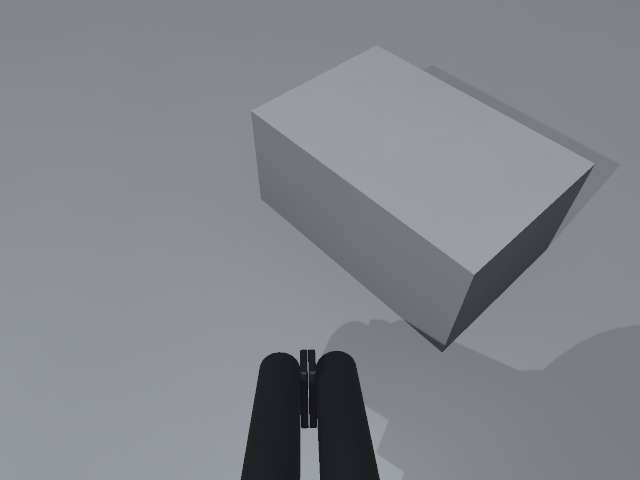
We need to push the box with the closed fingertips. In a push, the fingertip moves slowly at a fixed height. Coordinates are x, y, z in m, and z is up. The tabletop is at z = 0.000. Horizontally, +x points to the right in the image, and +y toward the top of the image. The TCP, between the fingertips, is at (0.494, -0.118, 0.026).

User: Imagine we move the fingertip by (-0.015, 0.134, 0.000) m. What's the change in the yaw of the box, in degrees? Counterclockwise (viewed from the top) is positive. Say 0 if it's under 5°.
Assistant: -27

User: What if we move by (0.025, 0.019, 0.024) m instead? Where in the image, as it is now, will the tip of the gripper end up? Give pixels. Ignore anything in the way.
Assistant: (398, 275)

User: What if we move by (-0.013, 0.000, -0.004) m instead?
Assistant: (265, 380)
